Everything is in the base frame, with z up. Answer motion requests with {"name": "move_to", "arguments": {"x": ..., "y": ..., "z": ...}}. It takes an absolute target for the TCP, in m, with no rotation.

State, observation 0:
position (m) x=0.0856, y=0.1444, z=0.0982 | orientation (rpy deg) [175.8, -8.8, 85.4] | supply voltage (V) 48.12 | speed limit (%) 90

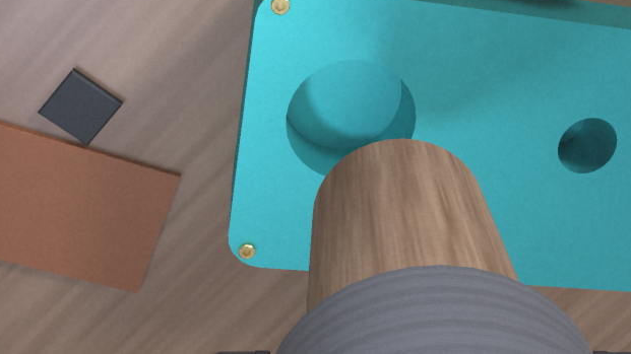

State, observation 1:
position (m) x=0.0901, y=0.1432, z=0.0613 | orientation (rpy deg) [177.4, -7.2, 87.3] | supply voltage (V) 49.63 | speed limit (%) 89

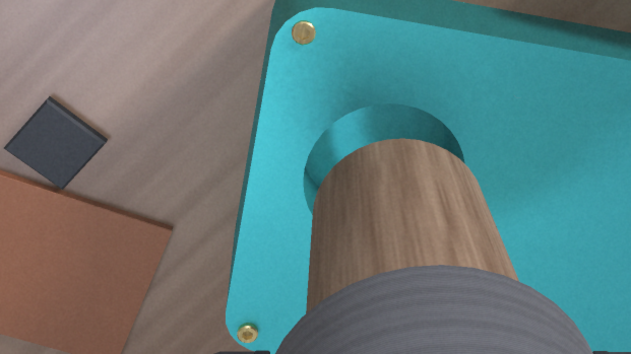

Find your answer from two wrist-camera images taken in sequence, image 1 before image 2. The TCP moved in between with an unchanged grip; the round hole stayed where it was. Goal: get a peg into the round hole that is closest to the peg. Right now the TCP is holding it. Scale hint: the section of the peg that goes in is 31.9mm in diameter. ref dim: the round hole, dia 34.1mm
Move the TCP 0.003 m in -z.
{"name": "move_to", "arguments": {"x": 0.0901, "y": 0.1432, "z": 0.0583}}
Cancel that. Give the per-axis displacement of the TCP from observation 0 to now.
x=0.0045, y=-0.0012, z=-0.0369
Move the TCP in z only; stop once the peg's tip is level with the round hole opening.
{"name": "move_to", "arguments": {"x": 0.0901, "y": 0.1432, "z": 0.0467}}
